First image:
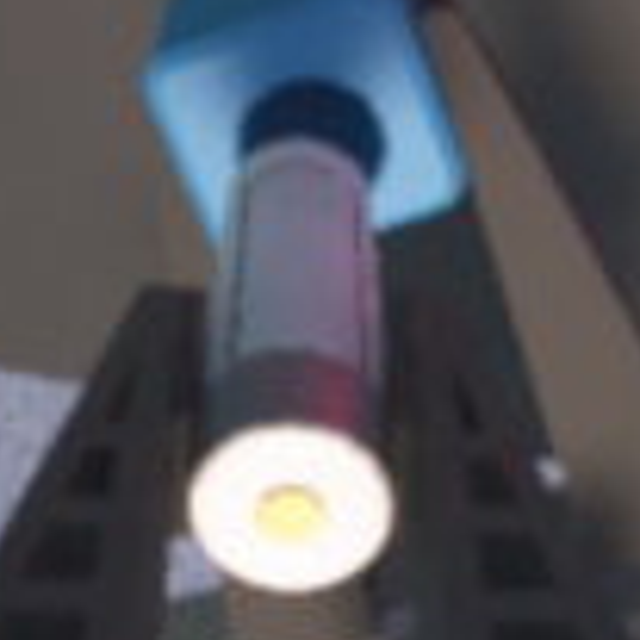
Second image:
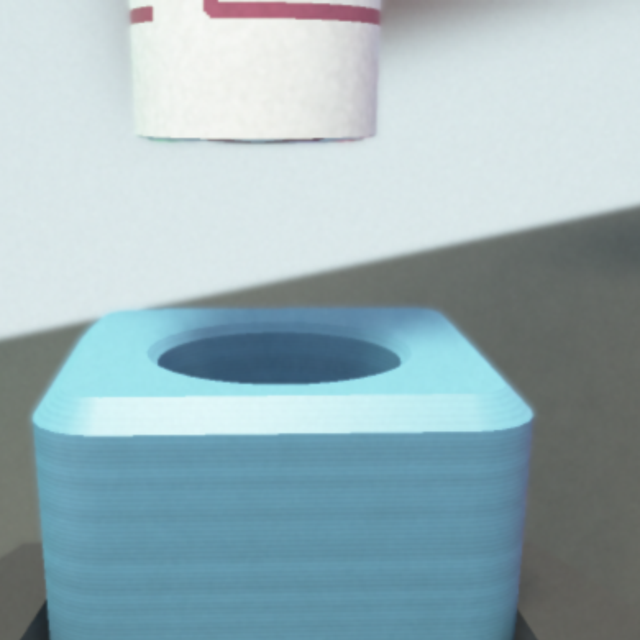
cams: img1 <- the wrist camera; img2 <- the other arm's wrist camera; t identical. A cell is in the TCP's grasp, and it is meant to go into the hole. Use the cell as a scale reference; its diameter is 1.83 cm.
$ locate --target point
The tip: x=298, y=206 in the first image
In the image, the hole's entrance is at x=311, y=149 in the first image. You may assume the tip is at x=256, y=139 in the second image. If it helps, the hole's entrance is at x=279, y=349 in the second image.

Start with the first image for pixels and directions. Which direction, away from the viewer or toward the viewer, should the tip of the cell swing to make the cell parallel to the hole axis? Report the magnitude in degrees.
0°
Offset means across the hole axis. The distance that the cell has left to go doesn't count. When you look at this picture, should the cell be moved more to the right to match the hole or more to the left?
right
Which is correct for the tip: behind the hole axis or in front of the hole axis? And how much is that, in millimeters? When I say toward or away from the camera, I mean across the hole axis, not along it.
Behind, 1 mm
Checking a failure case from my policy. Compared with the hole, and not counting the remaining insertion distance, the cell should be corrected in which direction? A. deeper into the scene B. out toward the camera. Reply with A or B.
B
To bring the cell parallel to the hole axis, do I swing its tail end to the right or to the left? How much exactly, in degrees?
0°
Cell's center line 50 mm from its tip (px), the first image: x=293, y=421
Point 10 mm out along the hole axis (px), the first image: x=311, y=179
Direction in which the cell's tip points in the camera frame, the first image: [0.01, -0.46, 0.89]
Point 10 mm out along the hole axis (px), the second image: x=279, y=225
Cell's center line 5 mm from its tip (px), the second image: x=255, y=69
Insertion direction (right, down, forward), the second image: [0.00, 0.95, 0.32]
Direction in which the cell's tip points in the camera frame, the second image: [0.00, 0.95, 0.32]
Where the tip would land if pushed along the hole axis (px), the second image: x=257, y=350
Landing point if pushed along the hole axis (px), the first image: x=299, y=154
